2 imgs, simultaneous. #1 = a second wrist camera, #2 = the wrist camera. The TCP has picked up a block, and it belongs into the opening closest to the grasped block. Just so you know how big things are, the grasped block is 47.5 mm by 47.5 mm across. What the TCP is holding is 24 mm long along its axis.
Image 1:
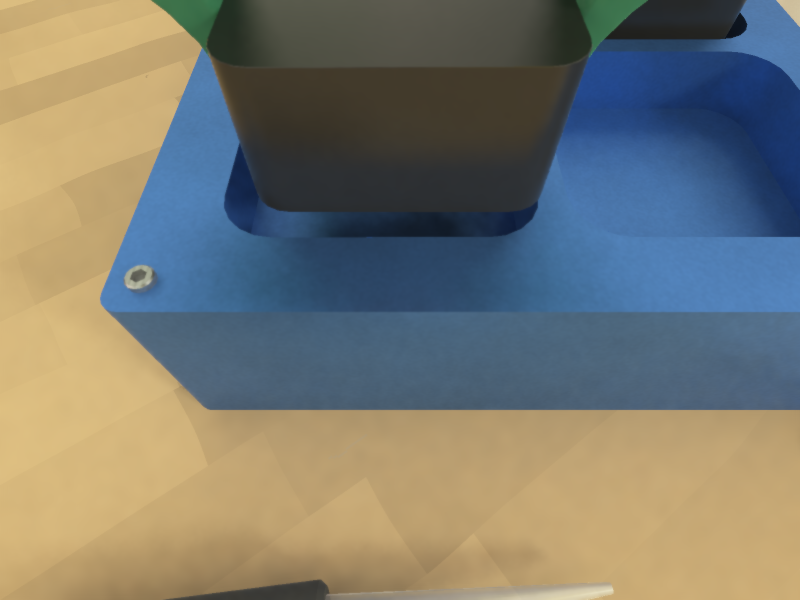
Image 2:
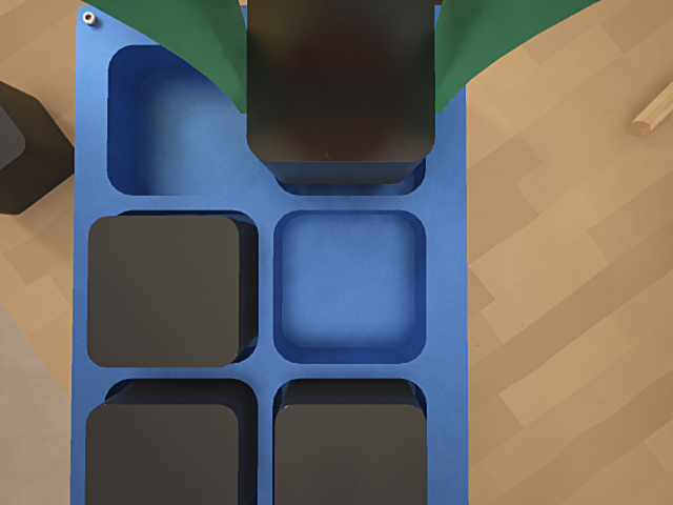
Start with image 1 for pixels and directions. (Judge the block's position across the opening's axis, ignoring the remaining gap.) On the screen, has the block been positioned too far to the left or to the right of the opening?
It has been positioned too far to the right.
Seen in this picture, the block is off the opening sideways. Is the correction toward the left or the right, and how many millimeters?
Toward the left, 3.1 mm
